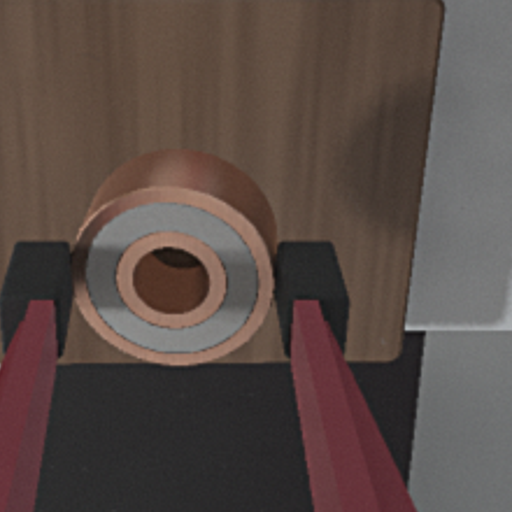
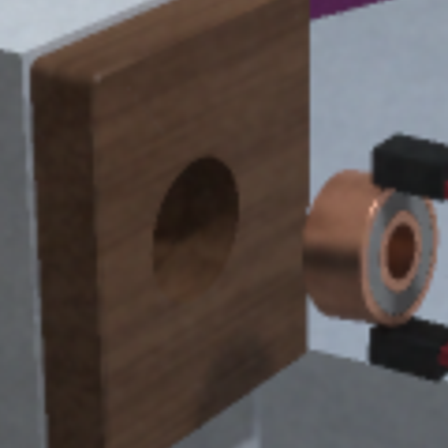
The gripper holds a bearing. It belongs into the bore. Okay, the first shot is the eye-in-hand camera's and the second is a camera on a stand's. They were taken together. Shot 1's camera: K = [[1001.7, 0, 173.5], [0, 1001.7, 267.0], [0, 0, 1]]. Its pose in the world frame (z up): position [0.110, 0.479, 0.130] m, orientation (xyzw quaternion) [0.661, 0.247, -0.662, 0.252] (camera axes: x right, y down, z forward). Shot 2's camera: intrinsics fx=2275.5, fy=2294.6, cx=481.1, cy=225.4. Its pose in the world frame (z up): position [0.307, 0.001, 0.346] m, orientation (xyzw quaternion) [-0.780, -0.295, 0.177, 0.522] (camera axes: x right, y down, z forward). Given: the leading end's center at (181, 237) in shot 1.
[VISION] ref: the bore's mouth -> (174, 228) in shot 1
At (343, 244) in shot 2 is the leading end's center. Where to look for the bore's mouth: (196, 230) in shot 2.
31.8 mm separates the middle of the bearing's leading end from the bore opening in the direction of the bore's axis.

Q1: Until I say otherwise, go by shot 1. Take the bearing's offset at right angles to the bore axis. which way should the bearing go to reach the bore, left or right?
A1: left

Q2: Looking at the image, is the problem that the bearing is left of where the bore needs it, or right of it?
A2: It's right of it.

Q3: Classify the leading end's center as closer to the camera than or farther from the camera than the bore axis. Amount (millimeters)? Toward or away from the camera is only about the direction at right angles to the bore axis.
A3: 14.7 mm closer

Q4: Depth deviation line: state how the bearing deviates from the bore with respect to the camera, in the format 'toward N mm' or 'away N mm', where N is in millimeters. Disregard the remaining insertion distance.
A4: toward 14.7 mm

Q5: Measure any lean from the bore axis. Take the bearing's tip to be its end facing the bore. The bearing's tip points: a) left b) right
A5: b

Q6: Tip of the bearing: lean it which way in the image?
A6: Left
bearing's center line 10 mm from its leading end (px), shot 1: (175, 264)
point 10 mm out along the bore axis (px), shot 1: (174, 250)
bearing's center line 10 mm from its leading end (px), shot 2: (379, 248)
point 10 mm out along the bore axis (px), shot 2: (231, 239)
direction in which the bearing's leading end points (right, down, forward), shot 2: [-0.87, -0.10, 0.47]
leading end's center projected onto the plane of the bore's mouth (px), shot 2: (231, 215)
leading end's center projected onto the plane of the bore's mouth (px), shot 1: (180, 166)
